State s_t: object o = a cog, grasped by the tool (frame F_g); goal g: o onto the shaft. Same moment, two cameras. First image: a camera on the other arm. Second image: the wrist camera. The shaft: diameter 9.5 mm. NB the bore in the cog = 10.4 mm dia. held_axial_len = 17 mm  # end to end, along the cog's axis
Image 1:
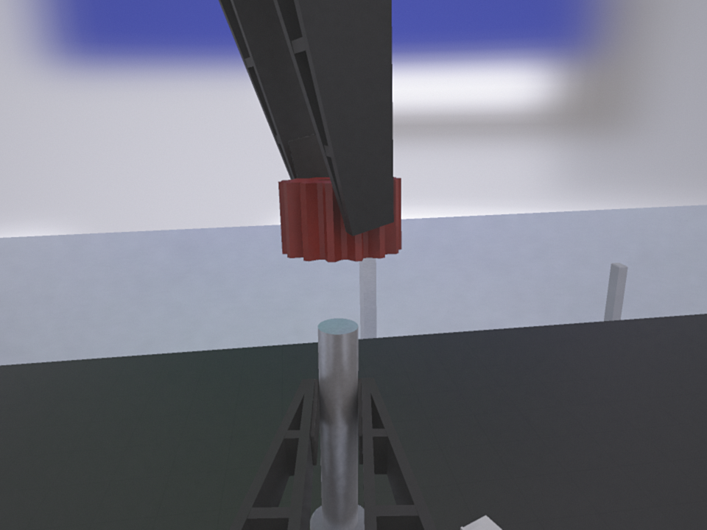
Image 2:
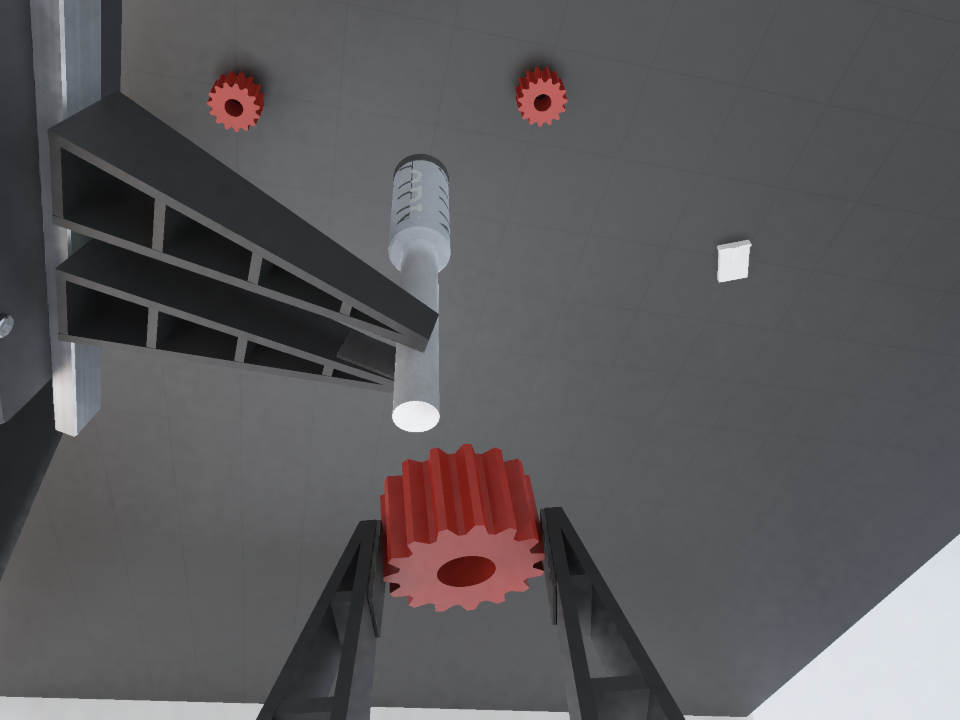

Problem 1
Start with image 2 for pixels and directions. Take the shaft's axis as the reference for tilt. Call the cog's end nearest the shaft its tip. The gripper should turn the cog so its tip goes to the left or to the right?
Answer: So the tip goes to the right.
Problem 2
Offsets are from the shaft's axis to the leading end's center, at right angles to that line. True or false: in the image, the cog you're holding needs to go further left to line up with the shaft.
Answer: True
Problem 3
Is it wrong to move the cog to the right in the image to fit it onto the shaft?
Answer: Yes
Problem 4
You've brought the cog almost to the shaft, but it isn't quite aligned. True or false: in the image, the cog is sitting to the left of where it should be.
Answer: False
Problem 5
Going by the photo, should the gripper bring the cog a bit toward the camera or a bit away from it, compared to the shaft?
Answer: A bit toward the camera, 3.3 mm.
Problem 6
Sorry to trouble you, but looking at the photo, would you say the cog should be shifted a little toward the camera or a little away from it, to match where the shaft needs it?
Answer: toward
